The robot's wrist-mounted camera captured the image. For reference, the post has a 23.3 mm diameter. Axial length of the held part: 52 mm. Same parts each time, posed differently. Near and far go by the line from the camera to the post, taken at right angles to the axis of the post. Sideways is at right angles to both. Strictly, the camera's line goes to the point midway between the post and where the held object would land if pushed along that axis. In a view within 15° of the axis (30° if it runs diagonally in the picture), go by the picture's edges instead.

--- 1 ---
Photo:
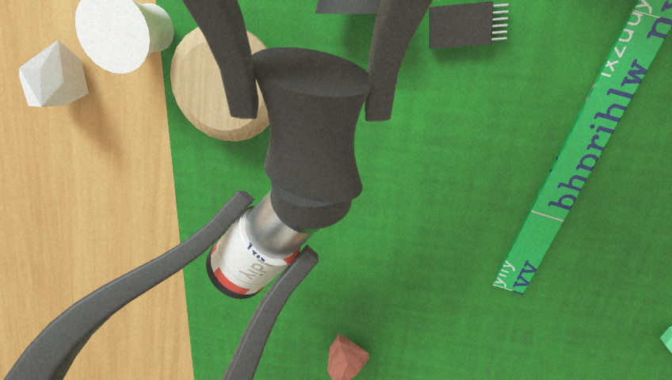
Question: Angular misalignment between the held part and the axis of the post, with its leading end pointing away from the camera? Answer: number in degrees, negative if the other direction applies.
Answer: 19
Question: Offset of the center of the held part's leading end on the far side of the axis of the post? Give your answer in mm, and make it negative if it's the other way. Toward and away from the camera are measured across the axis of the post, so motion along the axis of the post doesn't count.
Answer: -0.3

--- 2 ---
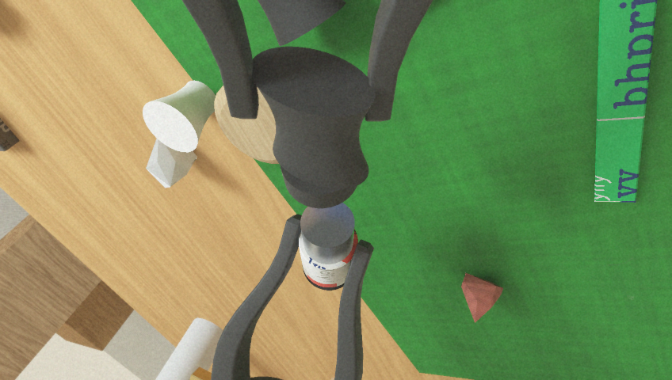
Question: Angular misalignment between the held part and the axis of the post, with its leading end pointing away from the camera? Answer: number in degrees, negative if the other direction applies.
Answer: 3
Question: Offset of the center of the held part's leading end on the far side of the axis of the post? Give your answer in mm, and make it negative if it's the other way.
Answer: 5.1

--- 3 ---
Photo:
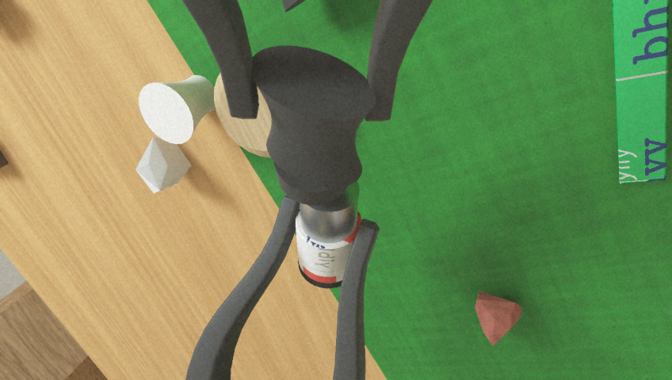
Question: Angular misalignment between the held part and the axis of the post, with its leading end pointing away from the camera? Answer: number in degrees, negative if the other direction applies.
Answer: 18
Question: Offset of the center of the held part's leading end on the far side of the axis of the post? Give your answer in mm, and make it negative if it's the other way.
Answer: 1.7

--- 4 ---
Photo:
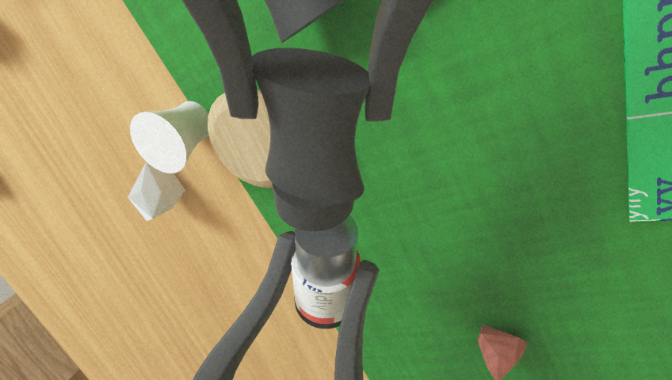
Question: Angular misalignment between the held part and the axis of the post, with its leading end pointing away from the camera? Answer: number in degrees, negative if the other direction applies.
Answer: -2
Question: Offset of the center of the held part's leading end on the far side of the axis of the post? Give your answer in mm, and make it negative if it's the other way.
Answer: 5.1

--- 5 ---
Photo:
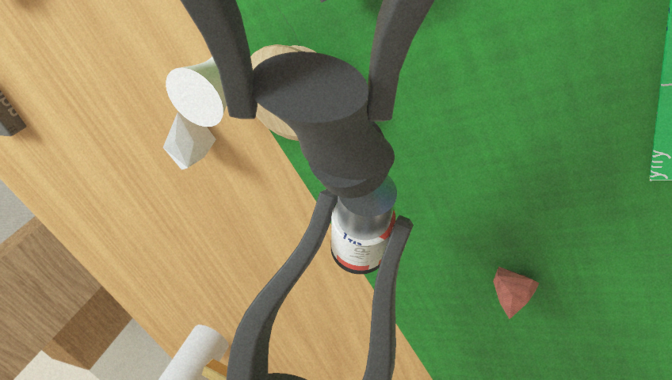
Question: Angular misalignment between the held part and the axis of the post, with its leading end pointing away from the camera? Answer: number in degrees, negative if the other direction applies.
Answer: 15
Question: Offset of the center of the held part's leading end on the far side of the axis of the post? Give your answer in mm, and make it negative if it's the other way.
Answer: 2.8

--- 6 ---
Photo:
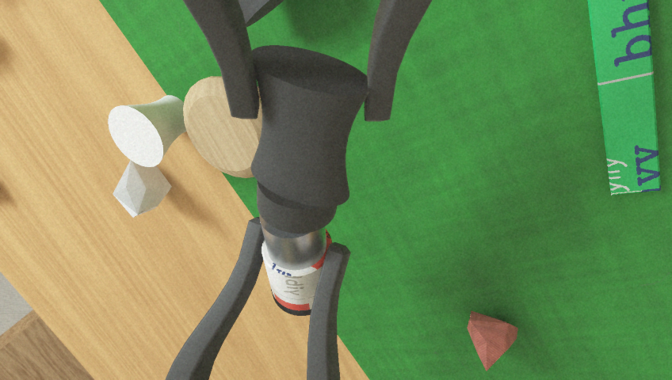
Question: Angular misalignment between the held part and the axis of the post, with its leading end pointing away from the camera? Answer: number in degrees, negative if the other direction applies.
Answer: -2

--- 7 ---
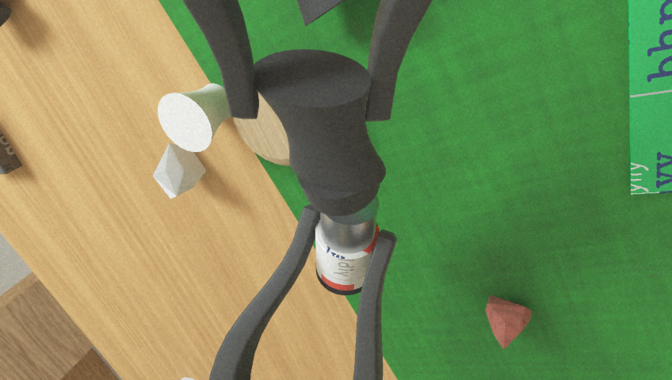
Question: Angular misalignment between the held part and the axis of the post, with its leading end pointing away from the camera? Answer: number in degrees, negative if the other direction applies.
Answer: 9
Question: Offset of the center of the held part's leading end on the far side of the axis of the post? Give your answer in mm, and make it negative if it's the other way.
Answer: -3.4

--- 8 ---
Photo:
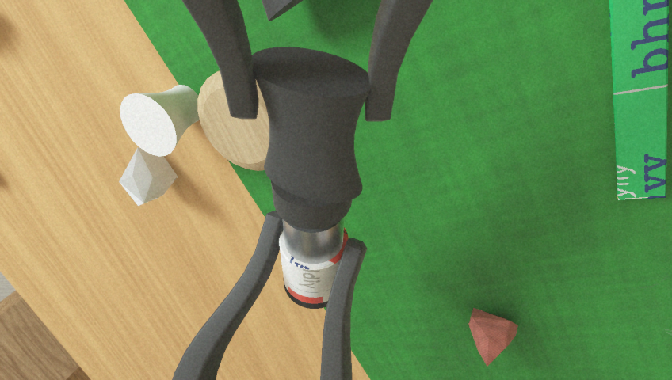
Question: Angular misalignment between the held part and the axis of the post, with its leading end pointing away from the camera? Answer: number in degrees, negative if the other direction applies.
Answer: 0
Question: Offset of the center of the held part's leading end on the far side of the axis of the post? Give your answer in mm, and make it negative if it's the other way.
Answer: 0.0
